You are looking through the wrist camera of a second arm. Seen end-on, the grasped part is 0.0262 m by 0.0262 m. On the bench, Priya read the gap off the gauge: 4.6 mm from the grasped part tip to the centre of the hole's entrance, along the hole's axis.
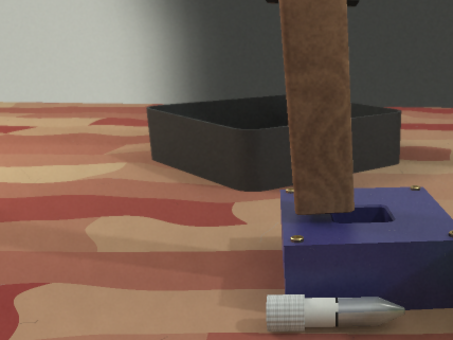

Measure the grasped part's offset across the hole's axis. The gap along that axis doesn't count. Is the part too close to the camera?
Yes.
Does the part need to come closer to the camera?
No.
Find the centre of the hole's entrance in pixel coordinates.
(361, 213)
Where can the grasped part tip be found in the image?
(324, 205)
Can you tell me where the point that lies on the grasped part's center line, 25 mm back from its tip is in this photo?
(321, 150)
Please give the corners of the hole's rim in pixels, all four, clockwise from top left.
(329, 206), (384, 204), (394, 221), (335, 223)
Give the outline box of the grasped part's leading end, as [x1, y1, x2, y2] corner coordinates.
[296, 196, 353, 215]
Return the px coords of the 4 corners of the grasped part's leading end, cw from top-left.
(297, 199), (349, 196), (353, 212), (296, 215)
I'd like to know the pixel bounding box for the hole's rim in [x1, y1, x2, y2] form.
[329, 204, 394, 223]
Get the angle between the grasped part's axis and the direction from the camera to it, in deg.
73
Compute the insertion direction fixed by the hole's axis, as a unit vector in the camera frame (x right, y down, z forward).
[-0.01, 0.93, 0.38]
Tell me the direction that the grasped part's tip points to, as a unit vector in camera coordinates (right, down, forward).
[0.04, 0.92, 0.39]
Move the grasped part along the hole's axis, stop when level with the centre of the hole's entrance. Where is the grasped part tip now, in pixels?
(324, 215)
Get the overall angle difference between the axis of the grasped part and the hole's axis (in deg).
3
